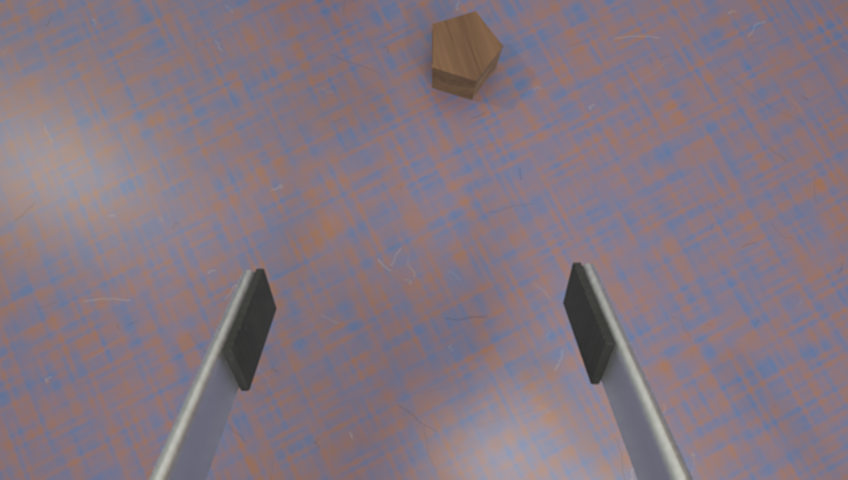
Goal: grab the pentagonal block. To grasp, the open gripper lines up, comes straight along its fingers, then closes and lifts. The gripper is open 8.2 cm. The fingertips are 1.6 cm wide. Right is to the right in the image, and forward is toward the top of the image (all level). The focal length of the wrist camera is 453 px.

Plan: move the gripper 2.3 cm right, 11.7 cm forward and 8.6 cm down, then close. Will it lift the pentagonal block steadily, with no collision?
Yes

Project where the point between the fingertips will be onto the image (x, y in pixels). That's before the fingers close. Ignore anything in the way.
(469, 51)

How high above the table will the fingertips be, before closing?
1.1 cm

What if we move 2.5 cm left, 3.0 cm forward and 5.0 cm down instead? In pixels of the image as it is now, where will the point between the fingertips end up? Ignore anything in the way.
(358, 212)

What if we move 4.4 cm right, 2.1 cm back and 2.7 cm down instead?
(553, 350)
